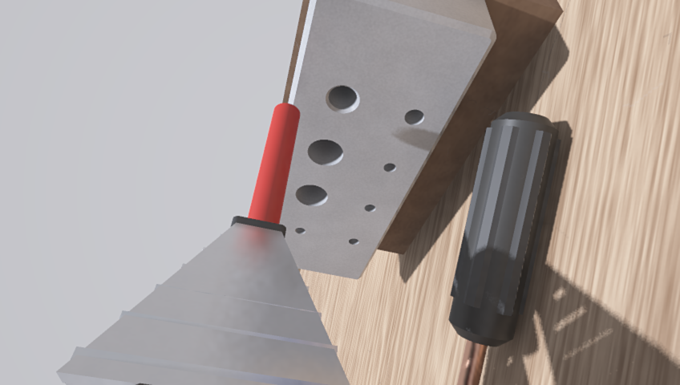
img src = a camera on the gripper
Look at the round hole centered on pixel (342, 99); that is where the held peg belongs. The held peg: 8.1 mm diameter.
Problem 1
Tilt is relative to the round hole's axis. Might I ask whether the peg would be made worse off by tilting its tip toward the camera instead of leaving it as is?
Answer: Yes
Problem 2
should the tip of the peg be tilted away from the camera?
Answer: yes
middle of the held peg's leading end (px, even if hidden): [287, 110]
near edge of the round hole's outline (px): [345, 87]
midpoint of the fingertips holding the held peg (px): [254, 249]
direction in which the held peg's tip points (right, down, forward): [0.08, -0.81, 0.59]
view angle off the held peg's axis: 45.2°
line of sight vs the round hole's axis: 36.5°
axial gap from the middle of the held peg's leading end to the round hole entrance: 7 mm
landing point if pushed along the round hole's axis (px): [290, 96]
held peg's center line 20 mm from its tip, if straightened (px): [277, 156]
